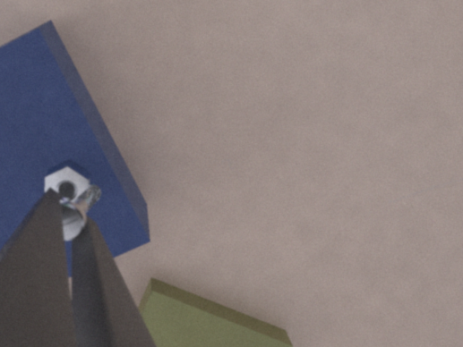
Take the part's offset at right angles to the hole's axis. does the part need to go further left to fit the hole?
yes
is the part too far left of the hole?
no
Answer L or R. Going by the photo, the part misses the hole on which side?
R
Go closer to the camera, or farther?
Farther.
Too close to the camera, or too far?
Too close.
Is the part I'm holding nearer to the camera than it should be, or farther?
It's nearer than it should be.
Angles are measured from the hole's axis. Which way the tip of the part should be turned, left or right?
It should be turned to the left.
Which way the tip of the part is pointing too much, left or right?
It points too much to the right.
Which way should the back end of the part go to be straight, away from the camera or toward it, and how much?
Away from the camera, 5 degrees.
